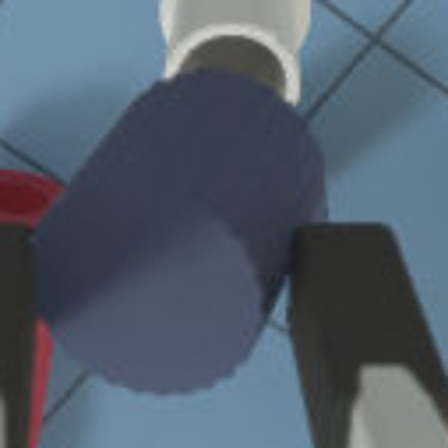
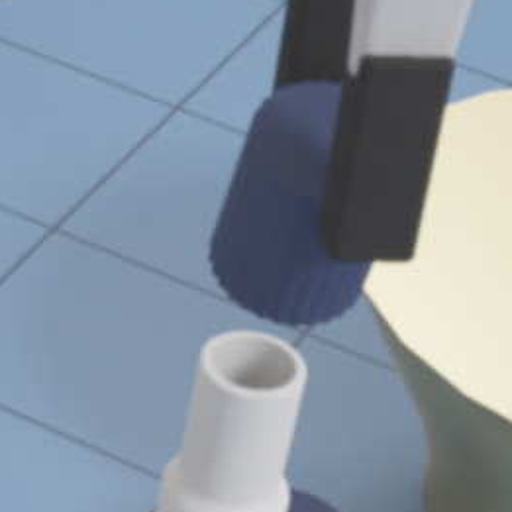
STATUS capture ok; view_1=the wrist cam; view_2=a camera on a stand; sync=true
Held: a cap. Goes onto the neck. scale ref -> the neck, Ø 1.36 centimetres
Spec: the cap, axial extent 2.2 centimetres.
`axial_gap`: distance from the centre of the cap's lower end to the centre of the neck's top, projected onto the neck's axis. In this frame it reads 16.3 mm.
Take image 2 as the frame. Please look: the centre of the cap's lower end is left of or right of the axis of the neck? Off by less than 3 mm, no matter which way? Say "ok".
ok
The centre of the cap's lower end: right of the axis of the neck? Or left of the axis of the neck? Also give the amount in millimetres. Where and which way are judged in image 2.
Right, 1.3 mm
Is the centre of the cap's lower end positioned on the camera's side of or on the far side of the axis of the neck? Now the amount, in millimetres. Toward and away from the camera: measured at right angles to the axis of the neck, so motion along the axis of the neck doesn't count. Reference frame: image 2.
Camera's side, 0.4 mm
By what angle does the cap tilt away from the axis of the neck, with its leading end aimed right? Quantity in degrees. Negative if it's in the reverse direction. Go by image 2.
-6
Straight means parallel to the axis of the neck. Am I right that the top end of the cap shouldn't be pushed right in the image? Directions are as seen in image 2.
Yes
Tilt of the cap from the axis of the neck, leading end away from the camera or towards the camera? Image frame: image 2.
Away
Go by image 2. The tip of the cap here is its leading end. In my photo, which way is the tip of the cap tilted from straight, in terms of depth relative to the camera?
Away from the camera
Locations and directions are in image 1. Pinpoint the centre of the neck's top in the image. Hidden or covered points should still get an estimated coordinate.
(231, 87)
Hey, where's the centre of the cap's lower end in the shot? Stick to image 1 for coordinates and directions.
(218, 168)
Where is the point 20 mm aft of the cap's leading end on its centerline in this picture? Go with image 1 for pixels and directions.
(150, 278)
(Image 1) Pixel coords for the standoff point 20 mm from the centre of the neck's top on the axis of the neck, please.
(226, 175)
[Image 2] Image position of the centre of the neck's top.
(253, 363)
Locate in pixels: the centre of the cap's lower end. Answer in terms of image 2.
(286, 264)
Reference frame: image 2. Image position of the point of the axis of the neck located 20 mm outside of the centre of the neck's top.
(281, 235)
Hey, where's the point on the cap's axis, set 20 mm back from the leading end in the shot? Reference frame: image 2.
(328, 155)
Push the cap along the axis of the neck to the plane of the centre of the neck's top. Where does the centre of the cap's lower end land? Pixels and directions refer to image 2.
(263, 367)
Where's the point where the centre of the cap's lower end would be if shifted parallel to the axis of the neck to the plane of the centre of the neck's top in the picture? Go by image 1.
(222, 97)
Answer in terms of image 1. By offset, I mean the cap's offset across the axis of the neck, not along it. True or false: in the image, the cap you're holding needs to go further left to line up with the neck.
False
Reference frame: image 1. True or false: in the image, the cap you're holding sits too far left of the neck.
True
